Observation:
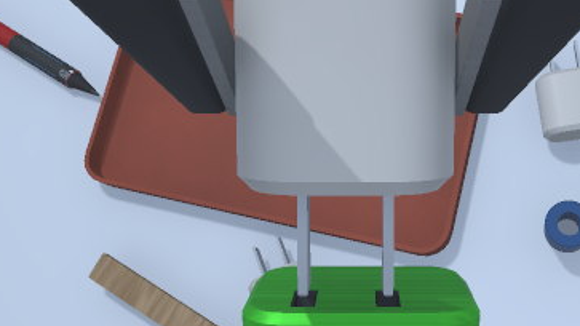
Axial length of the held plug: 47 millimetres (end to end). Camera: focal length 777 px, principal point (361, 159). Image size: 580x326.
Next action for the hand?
It's lined up and straight, so guide it straight in.
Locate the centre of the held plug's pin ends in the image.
(346, 291)
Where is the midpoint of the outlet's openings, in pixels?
(346, 298)
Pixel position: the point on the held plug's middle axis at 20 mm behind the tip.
(345, 161)
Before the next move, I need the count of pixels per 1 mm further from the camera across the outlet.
1.9
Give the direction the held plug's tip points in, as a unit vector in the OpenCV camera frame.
[0.00, 0.99, 0.12]
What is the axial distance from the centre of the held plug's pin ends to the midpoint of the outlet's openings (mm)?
1
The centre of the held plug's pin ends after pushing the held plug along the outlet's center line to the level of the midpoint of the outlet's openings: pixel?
(346, 298)
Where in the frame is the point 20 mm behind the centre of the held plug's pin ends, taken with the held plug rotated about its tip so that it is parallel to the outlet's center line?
(345, 161)
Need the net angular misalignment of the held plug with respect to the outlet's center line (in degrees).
0
